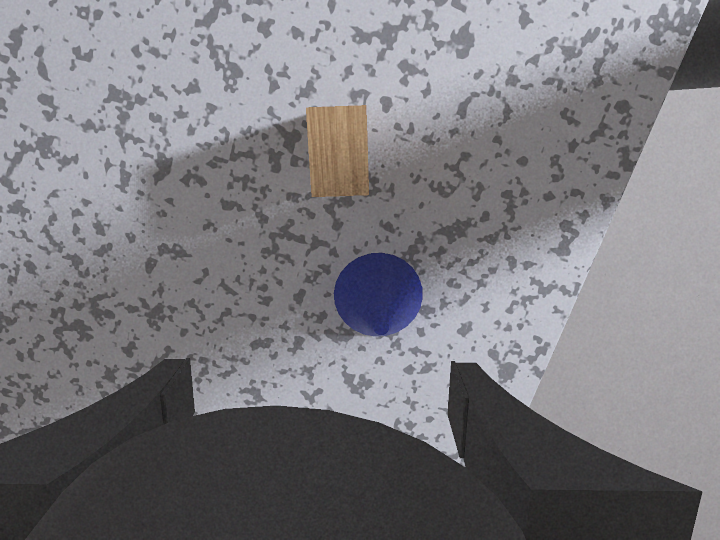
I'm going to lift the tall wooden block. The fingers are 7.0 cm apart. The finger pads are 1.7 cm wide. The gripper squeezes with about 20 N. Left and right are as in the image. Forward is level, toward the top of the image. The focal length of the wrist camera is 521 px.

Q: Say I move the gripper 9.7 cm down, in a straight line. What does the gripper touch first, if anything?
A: Nothing

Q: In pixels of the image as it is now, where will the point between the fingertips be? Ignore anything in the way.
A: (336, 278)
